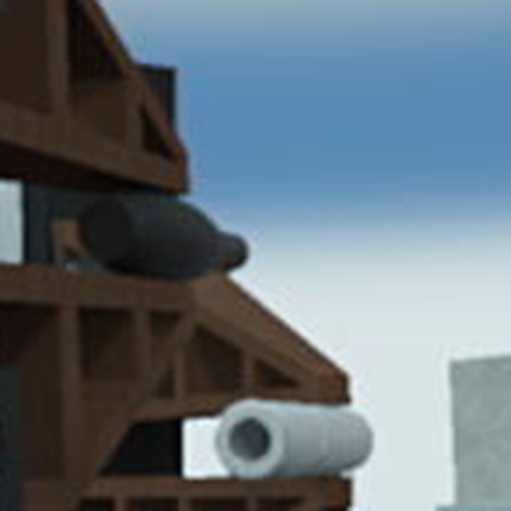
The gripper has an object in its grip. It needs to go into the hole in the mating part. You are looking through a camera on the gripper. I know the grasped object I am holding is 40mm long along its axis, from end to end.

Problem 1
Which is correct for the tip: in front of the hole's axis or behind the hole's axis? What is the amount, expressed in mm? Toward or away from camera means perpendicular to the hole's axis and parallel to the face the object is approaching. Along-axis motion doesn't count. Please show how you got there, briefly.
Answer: Tip at (233, 253), hole at (249, 440)
Gap along the axis ≈ 0.3 mm
Pushed straight in, it lands at (234, 253)
Its miss has a component of 50.6 px away from the viewer
Scale that way ≈ 9.12 px/mm
Offset = 50.6 / 9.12 = 5.5 mm
So: Behind, 5.5 mm

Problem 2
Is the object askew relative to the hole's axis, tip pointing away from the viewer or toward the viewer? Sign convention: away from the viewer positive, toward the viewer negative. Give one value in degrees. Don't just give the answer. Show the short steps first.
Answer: If it were straight, the object would be seen about 20° from end-on
It's seen about 15° from end-on
Its tail end leans 20 - 15 = 5° toward the viewer, so its tip points away from the viewer
So: 5

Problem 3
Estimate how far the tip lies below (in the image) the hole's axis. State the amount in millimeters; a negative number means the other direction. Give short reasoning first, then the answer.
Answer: Tip at (233, 253), hole at (249, 440)
Gap along the axis ≈ 0.3 mm
Pushed straight in, it lands at (234, 253)
Its miss has a component of 181.0 px toward the top of the picture
Scale that way ≈ 9.61 px/mm
Offset = 181.0 / 9.61 = 18.8 mm
So: -18.8

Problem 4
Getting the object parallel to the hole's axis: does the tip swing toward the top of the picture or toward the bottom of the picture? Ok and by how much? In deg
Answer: Down, 3°
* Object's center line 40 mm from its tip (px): (106, 230)
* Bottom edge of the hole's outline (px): (245, 462)
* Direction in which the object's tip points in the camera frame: [0.18, 0.00, 0.98]
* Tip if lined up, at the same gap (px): (249, 440)
